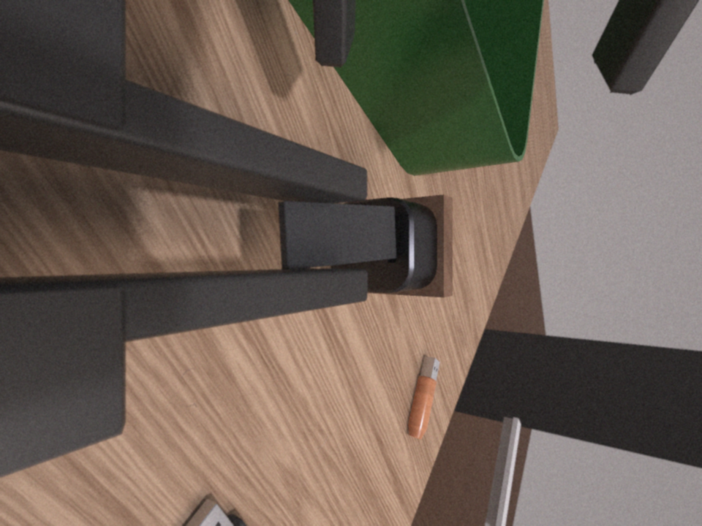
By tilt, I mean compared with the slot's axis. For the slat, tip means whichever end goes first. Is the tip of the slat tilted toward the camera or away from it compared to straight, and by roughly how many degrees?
Toward the camera, 6.2°

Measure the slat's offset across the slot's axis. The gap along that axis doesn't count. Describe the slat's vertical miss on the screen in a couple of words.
Too far up

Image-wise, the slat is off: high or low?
High

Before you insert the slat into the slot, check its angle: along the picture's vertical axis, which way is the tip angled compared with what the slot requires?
Up

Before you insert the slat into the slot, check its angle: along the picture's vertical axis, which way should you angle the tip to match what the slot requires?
Down

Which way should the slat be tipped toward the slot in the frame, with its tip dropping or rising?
dropping

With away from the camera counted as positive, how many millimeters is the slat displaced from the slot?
-1.3 mm
